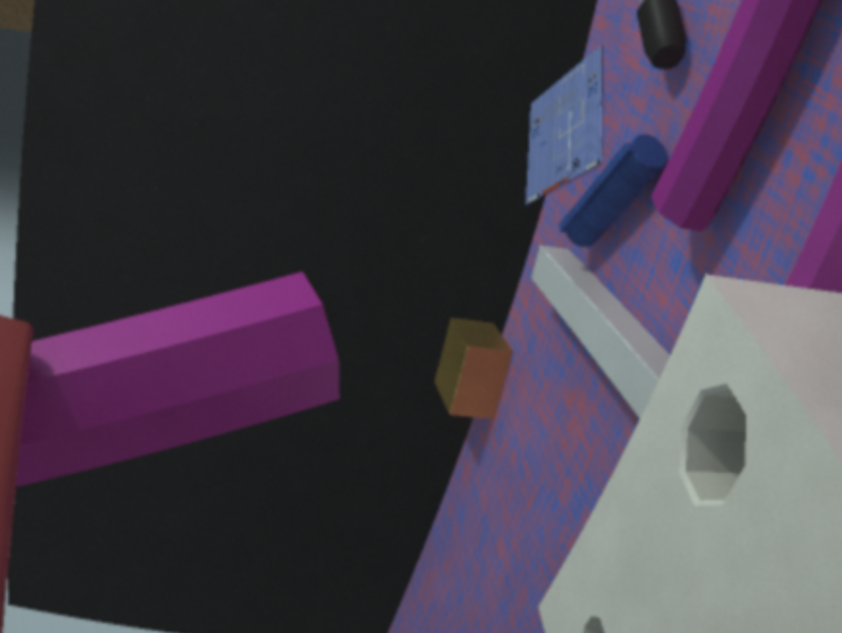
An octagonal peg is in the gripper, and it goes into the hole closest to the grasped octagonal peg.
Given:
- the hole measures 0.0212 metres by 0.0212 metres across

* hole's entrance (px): (711, 445)
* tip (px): (314, 337)
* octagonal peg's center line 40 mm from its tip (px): (70, 403)
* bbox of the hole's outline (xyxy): [682, 389, 743, 500]
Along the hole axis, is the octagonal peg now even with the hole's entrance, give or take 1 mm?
no
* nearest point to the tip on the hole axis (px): (297, 408)
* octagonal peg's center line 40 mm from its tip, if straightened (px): (67, 299)
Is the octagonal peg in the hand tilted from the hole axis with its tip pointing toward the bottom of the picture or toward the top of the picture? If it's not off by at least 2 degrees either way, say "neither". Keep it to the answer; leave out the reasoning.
up
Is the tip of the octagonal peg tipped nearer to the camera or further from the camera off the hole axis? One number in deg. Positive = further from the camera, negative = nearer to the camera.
6
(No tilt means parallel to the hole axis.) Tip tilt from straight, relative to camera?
6° away from the camera.
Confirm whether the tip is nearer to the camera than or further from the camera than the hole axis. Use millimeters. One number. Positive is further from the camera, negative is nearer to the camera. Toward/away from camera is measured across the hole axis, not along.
-8.4
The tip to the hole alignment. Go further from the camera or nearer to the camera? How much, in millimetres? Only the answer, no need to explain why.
further, 8.4 mm
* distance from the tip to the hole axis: 14.7 mm
